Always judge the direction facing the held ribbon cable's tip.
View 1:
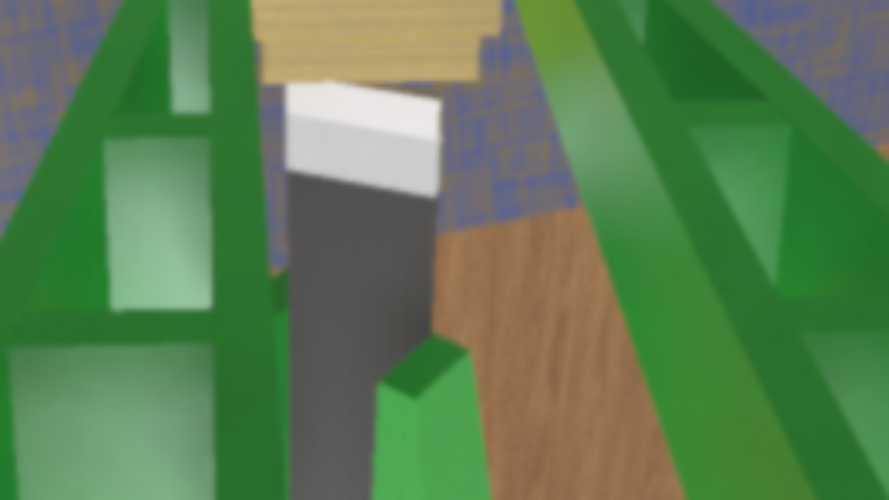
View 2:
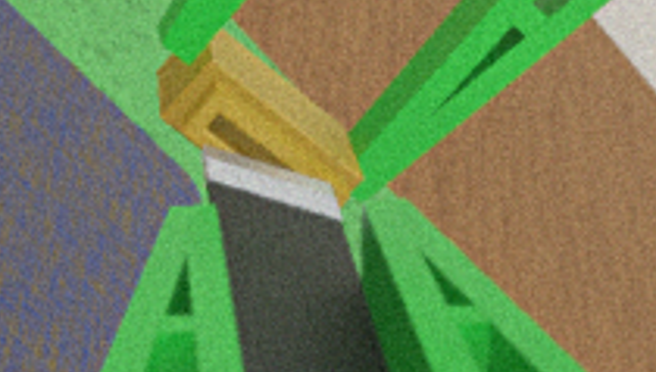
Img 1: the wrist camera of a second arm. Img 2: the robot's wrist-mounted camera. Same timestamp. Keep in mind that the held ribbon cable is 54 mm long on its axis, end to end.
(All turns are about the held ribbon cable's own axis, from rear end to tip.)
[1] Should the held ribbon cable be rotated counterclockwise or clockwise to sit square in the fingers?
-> Clockwise

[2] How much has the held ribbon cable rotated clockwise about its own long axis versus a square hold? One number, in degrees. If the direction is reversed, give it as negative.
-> -20
